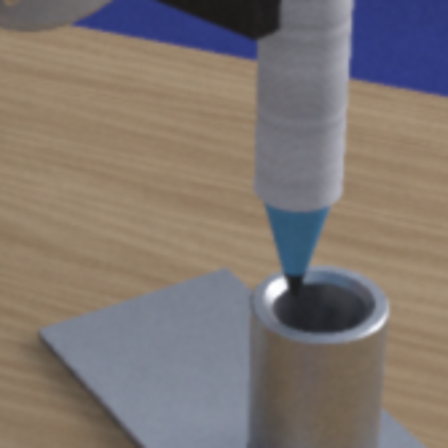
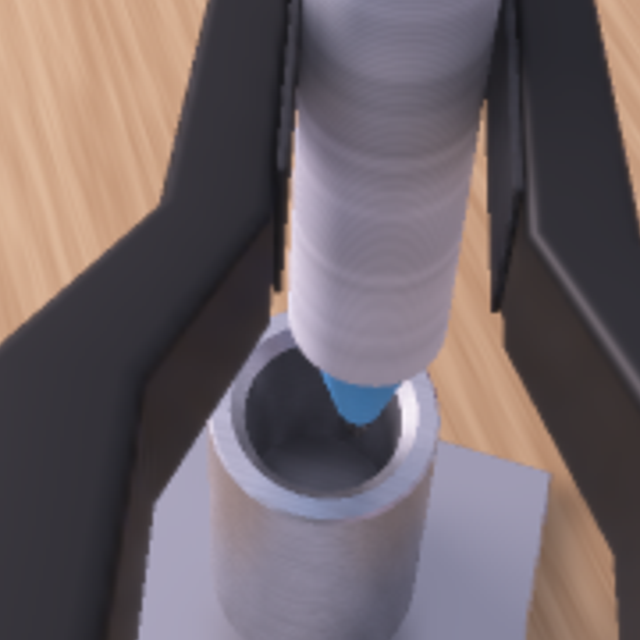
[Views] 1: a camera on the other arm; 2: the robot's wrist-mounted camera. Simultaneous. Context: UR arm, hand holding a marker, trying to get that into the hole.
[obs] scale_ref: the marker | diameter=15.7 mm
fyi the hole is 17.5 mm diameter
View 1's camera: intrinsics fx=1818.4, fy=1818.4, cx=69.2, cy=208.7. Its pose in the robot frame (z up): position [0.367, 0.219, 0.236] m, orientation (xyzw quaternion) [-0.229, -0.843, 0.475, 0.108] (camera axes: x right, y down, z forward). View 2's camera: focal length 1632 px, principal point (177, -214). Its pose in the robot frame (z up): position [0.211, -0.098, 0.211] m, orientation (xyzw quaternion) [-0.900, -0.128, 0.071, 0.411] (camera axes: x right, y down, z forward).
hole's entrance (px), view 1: (319, 301)
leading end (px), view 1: (293, 293)
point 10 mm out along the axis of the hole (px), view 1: (321, 256)
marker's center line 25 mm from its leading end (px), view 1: (298, 178)
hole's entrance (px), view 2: (323, 407)
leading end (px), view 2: (355, 431)
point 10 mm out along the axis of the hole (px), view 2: (327, 359)
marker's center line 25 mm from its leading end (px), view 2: (368, 301)
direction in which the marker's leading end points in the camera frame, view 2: [0.02, 0.76, 0.65]
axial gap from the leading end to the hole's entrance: 1.8 mm
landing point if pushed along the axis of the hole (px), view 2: (355, 439)
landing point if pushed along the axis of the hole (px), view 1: (293, 301)
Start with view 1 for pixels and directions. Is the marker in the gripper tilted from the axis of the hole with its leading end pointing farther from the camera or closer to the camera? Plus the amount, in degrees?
0.3° farther
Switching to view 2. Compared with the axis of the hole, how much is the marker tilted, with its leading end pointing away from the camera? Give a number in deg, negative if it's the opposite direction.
-0.4
